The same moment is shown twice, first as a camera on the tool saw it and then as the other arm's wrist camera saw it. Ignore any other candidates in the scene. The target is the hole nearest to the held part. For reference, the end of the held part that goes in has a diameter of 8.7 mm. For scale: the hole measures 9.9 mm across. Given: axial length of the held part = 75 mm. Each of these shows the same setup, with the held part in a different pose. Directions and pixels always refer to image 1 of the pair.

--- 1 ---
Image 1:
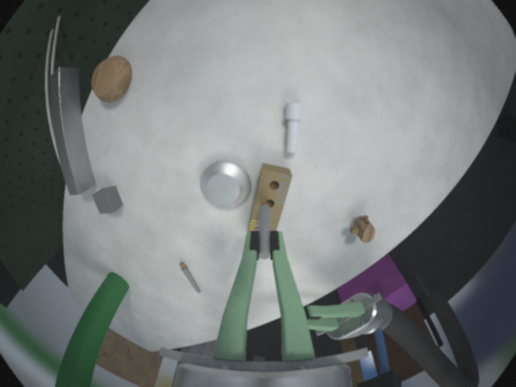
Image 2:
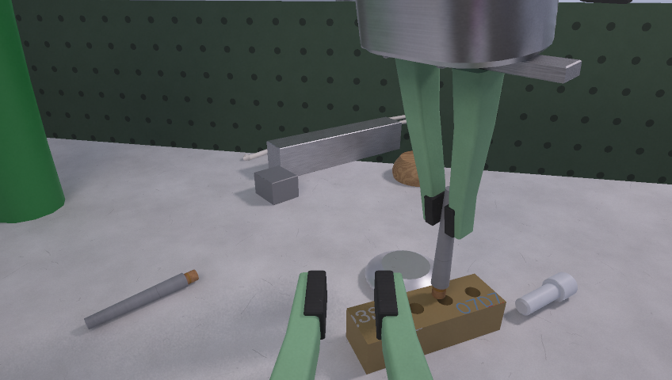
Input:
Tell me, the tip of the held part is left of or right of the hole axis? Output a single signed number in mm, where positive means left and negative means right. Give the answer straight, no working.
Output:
4.8
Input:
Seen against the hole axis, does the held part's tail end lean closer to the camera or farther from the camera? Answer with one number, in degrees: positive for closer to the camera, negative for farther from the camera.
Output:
0
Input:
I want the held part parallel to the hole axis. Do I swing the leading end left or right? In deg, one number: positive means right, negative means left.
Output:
0

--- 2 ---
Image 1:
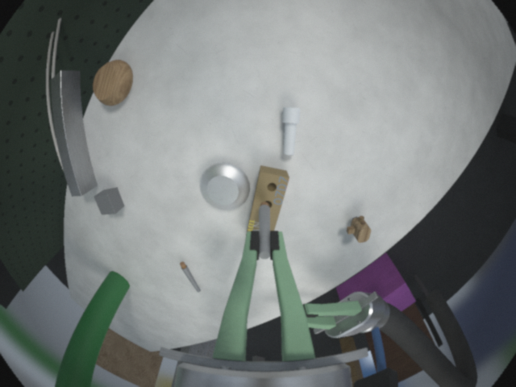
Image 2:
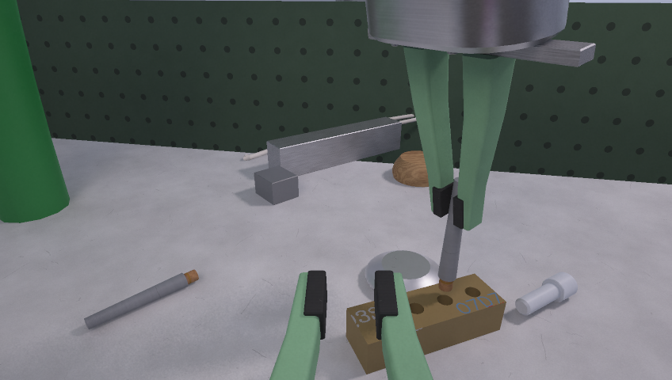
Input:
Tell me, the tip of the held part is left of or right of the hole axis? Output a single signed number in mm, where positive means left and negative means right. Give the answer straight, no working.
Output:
3.3
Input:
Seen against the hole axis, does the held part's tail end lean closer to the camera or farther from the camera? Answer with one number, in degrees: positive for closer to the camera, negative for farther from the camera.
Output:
0
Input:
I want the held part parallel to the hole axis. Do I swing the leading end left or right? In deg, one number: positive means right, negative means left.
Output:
0

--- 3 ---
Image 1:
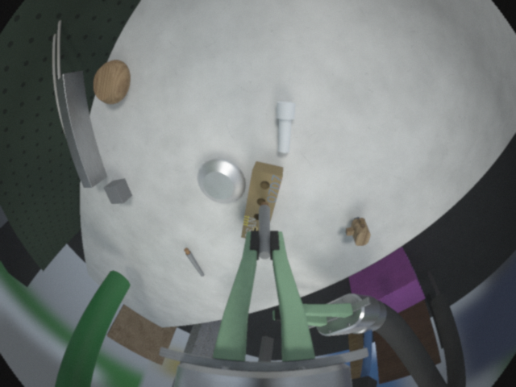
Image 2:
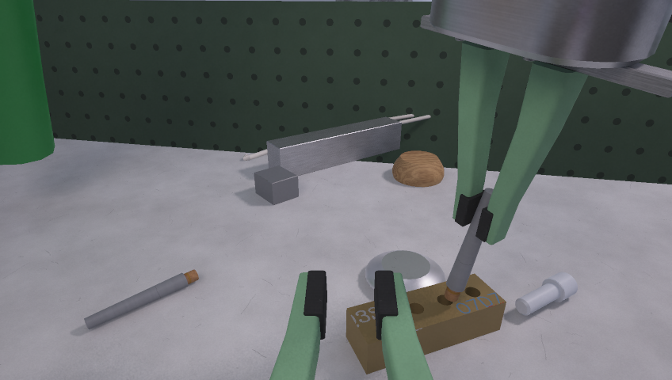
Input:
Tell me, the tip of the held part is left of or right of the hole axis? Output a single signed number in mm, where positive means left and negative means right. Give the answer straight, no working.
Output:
-4.2
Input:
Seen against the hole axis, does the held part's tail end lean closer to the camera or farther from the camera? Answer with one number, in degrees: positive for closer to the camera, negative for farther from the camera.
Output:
8
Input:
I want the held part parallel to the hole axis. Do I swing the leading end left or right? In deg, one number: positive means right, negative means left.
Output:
6

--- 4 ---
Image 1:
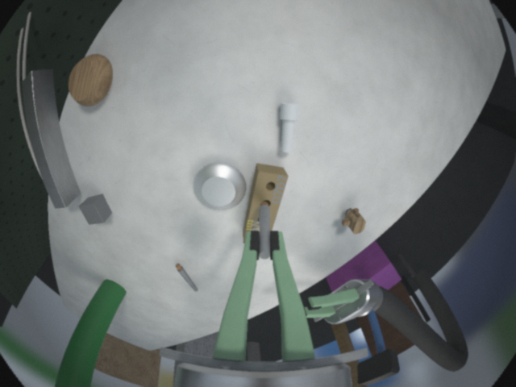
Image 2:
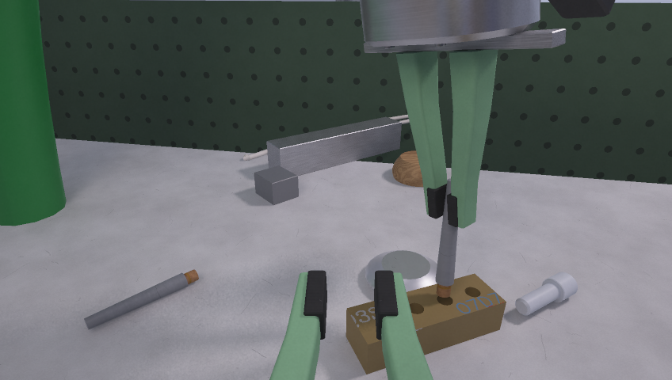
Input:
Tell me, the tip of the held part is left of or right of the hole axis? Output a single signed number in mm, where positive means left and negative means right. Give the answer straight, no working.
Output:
2.1
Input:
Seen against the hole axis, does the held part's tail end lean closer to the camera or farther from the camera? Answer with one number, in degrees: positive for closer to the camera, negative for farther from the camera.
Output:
6
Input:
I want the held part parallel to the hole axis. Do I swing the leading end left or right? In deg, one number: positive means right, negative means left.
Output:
-6

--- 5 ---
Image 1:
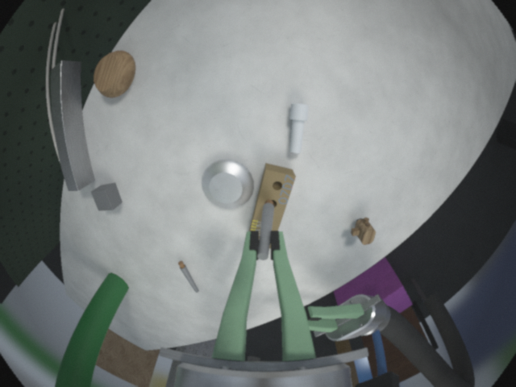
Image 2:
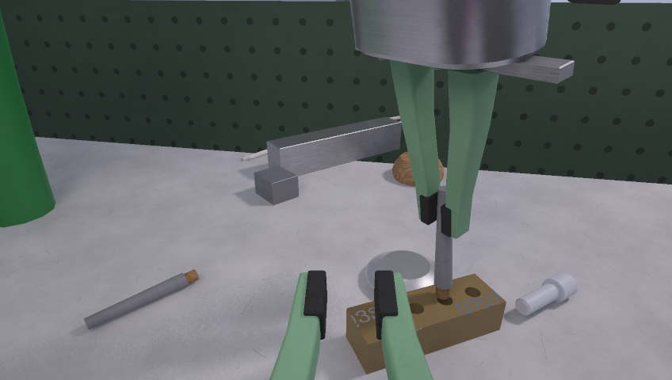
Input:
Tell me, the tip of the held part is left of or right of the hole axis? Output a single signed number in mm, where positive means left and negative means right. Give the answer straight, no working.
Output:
3.1
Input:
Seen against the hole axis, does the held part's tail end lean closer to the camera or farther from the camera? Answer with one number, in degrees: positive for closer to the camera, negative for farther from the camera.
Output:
-3
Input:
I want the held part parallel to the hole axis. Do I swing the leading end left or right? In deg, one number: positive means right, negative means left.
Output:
-5
